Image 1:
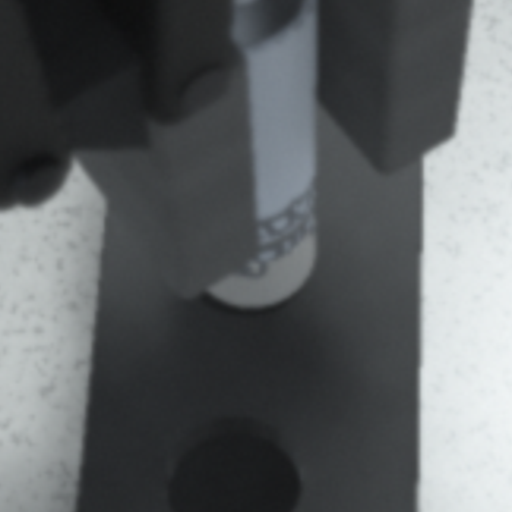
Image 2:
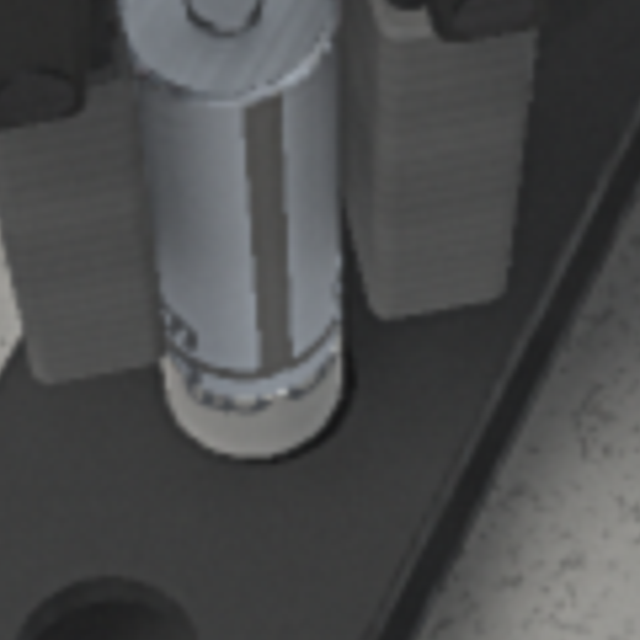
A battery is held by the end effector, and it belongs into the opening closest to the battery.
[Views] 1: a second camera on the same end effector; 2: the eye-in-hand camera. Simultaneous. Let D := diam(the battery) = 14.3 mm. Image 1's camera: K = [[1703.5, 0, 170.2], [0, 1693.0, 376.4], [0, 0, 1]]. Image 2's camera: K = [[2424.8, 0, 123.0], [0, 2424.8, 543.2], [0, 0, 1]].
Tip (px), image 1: (253, 254)
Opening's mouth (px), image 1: (247, 258)
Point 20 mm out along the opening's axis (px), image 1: (239, 168)
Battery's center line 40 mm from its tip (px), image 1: (240, 53)
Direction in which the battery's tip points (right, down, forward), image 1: [0.07, 0.42, 0.91]
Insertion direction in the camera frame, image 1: [0.08, 0.41, 0.91]
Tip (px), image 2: (253, 380)
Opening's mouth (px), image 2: (263, 380)
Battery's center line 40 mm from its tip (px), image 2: (232, 99)
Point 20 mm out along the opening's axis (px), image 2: (256, 253)
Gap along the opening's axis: 0.2 mm
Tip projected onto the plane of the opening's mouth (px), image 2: (253, 381)
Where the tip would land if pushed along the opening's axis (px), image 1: (253, 254)
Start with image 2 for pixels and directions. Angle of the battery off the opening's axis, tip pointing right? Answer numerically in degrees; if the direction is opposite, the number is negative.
0
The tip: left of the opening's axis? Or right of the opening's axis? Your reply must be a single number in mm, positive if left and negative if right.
0.8
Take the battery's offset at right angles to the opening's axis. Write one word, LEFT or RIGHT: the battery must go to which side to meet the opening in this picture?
RIGHT
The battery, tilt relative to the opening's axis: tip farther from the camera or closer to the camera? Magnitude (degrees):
0°
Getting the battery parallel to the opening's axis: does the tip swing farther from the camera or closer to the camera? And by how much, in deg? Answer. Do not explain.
0°
